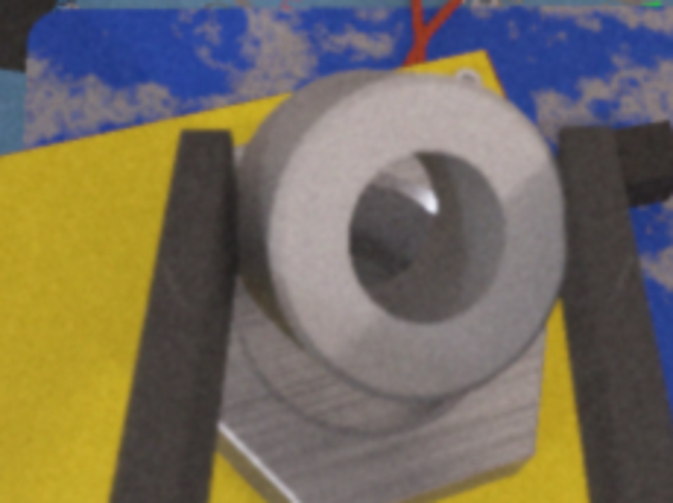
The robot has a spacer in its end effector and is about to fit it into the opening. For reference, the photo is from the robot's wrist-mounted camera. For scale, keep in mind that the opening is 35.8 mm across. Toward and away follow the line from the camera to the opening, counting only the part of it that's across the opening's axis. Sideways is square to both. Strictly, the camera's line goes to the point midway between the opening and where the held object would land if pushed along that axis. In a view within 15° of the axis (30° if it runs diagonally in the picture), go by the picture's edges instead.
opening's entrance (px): (364, 294)
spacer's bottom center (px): (365, 210)
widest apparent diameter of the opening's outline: 254 px
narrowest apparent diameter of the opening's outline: 237 px
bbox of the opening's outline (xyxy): [240, 179, 486, 424]

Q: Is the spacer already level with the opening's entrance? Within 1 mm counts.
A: no
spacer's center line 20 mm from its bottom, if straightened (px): (397, 135)
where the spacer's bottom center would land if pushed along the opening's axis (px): (327, 300)

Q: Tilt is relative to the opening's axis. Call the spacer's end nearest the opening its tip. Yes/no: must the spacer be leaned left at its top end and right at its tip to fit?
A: yes

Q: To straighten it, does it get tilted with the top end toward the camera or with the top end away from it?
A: Top away

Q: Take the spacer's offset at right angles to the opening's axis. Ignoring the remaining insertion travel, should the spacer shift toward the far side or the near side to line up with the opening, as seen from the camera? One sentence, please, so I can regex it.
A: It should shift toward the far side.

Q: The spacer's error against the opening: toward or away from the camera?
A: Toward
